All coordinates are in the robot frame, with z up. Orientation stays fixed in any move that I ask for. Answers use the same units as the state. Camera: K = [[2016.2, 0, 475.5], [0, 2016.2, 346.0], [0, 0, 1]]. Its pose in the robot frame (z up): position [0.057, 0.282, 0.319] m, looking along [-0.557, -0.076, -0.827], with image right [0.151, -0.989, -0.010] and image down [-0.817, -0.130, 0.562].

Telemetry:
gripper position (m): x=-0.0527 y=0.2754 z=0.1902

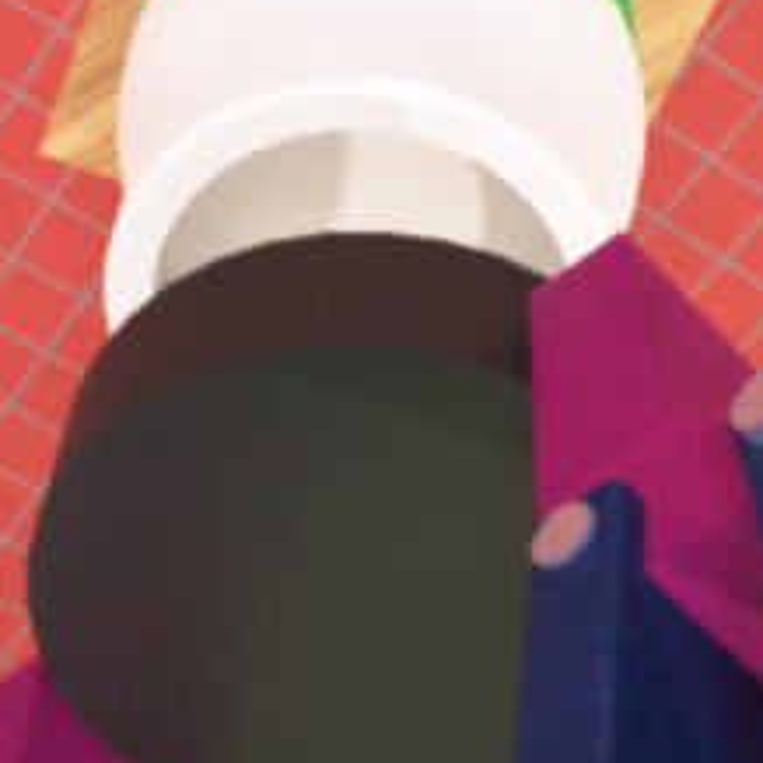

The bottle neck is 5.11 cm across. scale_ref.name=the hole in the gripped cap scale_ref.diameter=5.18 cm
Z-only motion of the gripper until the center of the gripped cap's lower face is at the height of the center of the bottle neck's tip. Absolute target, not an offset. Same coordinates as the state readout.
x=-0.0527 y=0.2754 z=0.1630
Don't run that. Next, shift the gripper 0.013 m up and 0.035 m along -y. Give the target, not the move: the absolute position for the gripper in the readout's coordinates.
x=-0.0527 y=0.2404 z=0.2032
